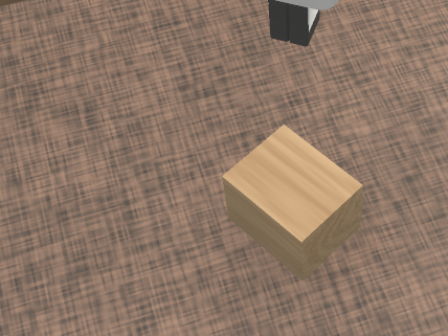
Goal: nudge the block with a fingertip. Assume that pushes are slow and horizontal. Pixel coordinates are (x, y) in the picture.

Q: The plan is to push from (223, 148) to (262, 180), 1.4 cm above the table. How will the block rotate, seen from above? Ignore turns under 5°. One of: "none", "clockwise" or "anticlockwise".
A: none
